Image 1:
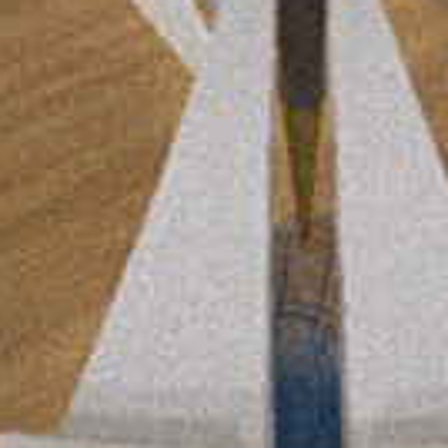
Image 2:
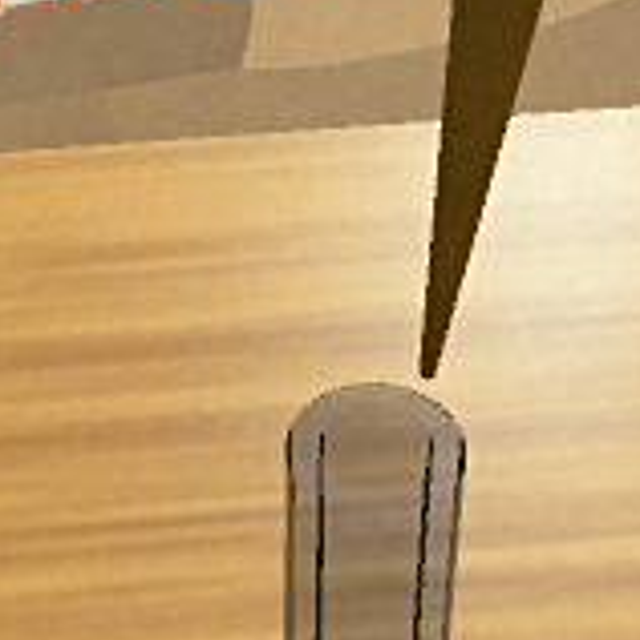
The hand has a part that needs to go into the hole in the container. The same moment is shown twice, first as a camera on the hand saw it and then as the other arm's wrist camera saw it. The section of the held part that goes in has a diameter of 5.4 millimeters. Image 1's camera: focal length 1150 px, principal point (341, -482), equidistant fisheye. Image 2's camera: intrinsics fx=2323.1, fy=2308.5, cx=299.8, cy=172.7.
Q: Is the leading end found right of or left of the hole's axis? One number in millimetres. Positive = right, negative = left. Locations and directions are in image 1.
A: -0.9
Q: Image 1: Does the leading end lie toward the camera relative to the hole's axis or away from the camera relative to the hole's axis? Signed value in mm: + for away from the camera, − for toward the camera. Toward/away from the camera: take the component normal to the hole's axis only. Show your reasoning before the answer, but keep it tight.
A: Image 1: leading end at (304, 243), hole at (311, 238)
Image 2: leading end at (427, 373), hole at (376, 446)
Let g be the gap along the axis, d the offset away from image 1's camera, and s the offset to the right in image 1
s ≈ -0.9 mm
In image 1 it looks -1.0 mm out along the axis: 0.51 g + 0.86 d = -1.0
In image 2 it looks 4.7 mm out along the axis: 0.64 g - 0.62 d + 0.45 s = 4.7
Solving: g = 4.4 mm, d = -3.7 mm
So: -3.7
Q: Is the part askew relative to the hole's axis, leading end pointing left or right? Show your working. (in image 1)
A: Leading end at (304, 243)
50 mm back along its center line: (301, 32)
If it were straight, that would be at (338, 36)
The difference has a component of 37.1 px left
At about 8.56 px/mm, that's 37.1 / 8.56 = 4.3 mm
Its rear end leans asin(4.3 / 50) = 5° that way, so its leading end points right
So: Right
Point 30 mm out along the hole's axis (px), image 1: (330, 130)
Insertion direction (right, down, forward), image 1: [-0.10, 0.91, 0.39]
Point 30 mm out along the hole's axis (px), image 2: (393, 88)
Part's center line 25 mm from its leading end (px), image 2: (480, 88)
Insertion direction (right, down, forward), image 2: [-0.01, 0.73, 0.69]
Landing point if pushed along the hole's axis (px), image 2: (424, 418)
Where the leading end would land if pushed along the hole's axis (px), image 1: (302, 257)
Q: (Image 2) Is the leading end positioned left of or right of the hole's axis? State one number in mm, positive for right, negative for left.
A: 2.9
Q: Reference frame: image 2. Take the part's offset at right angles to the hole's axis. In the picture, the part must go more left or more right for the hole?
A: More left
